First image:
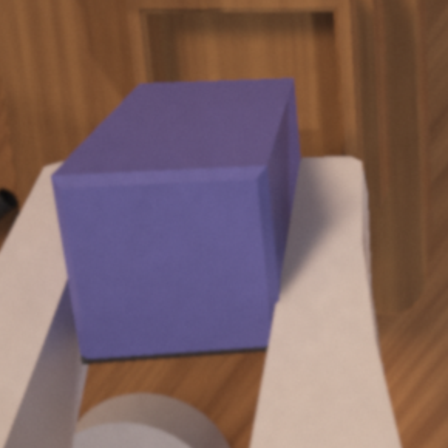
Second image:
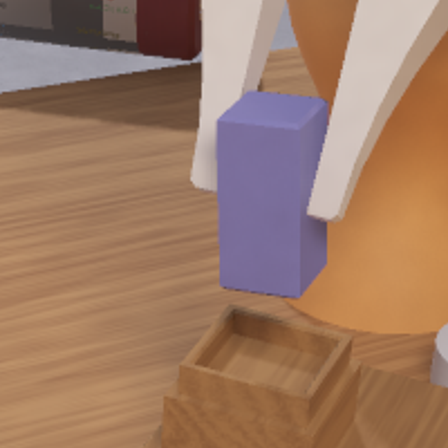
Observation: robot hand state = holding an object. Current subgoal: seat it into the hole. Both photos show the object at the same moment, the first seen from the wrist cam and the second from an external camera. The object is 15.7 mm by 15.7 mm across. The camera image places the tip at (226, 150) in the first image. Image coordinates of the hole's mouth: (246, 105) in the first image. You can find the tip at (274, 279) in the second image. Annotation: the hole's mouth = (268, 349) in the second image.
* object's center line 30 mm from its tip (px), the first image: (178, 254)
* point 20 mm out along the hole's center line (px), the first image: (201, 143)
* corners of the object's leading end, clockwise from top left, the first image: (150, 89), (287, 83), (297, 208), (166, 215)
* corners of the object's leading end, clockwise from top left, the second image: (251, 259), (321, 269), (297, 299), (225, 289)
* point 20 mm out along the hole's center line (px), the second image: (277, 257)
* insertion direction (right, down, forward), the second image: [-0.08, 0.79, 0.60]
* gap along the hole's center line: 14.1 mm
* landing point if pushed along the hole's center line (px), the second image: (267, 343)
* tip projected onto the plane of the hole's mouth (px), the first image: (255, 123)
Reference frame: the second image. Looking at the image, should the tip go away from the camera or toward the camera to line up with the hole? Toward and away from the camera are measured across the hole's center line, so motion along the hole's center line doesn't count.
toward
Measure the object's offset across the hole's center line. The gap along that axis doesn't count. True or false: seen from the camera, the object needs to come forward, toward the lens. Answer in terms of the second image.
True
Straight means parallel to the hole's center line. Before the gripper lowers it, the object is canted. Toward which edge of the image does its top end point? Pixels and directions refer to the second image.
Left
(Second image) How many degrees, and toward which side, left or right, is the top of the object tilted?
6 degrees, left
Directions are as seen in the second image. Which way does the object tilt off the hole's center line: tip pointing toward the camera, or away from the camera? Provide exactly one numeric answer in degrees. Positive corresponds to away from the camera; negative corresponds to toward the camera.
-4
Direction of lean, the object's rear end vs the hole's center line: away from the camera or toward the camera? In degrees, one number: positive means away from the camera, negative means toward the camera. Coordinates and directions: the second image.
4
